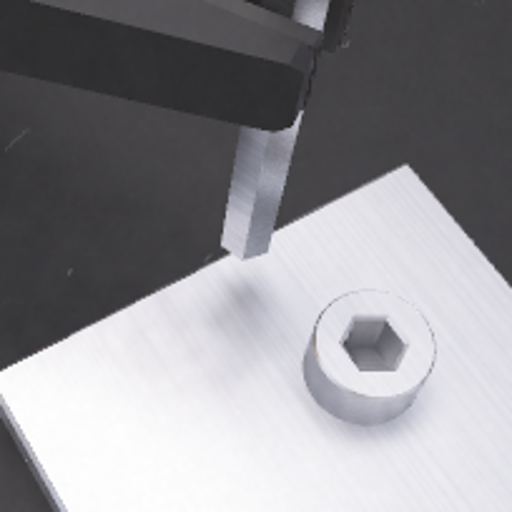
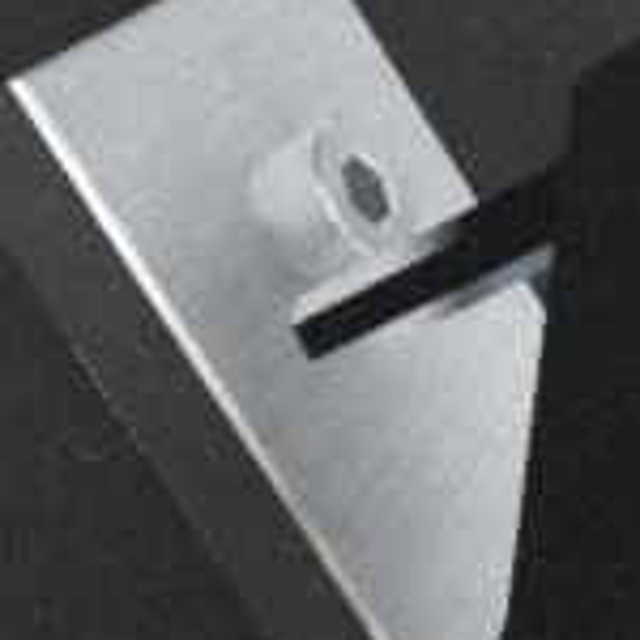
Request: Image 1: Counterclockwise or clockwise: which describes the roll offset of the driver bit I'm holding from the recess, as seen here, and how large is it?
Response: Counterclockwise, 19°.

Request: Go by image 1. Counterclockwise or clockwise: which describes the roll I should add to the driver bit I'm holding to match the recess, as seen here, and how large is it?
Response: Clockwise, 19°.

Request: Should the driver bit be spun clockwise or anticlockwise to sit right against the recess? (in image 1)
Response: clockwise

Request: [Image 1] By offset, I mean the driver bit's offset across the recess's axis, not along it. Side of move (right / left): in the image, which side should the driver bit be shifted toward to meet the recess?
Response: Right

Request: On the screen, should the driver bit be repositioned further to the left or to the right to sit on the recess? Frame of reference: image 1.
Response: It should be repositioned further to the right.

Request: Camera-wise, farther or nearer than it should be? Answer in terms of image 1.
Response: Farther
